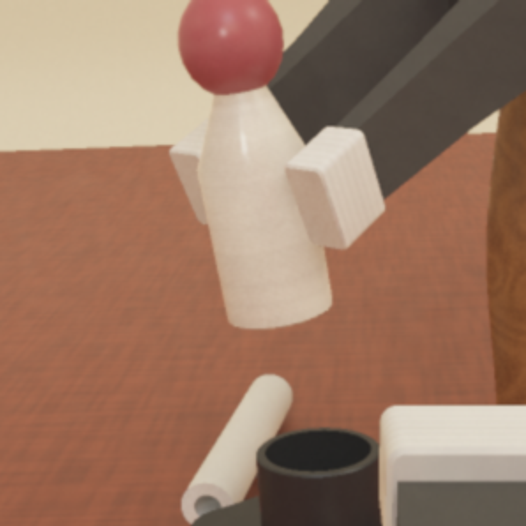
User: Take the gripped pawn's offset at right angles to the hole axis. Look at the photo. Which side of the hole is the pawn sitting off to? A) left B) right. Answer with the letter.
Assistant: A
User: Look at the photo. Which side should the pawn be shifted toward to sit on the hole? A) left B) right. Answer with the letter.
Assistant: B
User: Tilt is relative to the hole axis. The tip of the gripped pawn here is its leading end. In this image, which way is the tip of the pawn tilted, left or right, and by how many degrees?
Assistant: Right, 7 degrees
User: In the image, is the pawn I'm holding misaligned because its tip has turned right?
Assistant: Yes
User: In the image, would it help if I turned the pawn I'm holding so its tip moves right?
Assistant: No
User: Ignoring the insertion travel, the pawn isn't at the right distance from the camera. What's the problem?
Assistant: It's too close to the camera.
